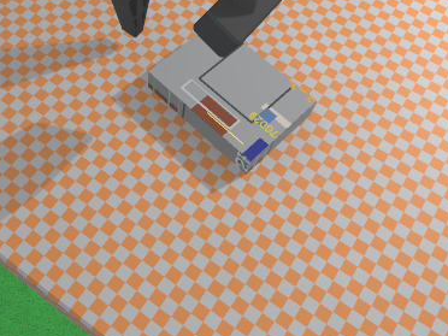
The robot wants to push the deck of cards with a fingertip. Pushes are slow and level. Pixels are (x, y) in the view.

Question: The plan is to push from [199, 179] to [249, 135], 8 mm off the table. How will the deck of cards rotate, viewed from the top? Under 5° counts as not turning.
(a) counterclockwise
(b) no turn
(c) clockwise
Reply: a
